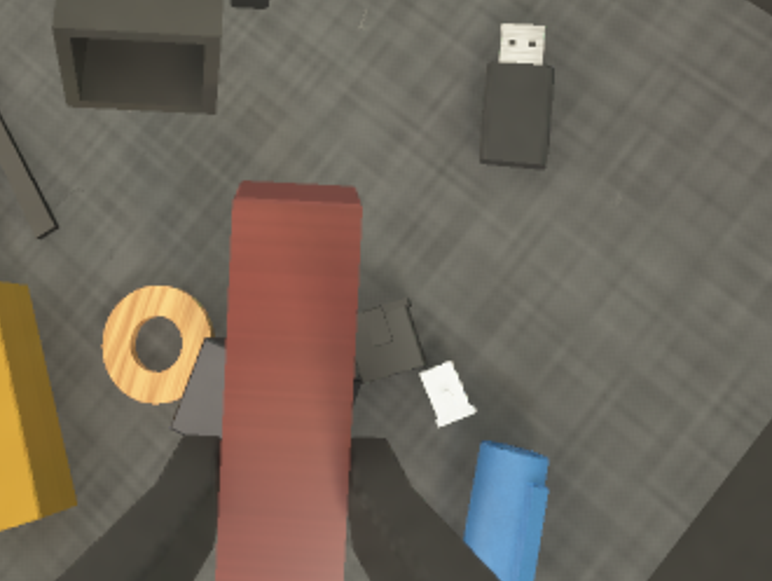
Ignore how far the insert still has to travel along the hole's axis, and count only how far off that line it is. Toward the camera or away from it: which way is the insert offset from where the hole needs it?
Toward

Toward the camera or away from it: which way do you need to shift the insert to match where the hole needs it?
Away

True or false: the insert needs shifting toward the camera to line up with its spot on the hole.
False

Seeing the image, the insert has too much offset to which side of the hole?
The right

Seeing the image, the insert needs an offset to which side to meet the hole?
The left

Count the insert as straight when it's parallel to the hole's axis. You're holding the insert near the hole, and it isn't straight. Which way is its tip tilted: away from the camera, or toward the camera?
toward

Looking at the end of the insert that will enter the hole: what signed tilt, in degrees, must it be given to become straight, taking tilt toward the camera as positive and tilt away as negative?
-32.0°

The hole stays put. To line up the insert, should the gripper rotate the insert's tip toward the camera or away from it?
Rotate the tip 32.0° away from the camera.
